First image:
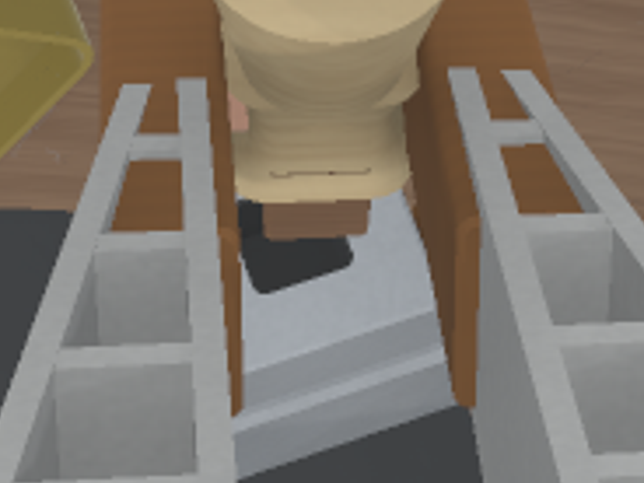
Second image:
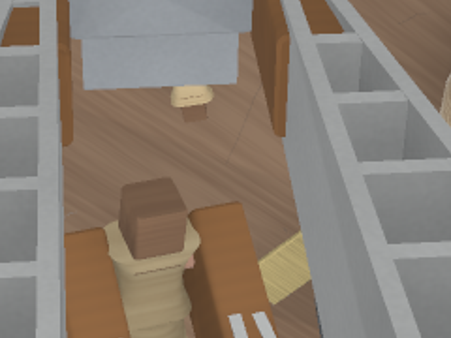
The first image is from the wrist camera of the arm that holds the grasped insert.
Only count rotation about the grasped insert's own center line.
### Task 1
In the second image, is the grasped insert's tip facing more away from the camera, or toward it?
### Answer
toward
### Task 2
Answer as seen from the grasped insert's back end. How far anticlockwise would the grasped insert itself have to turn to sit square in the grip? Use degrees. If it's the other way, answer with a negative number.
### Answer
0.0
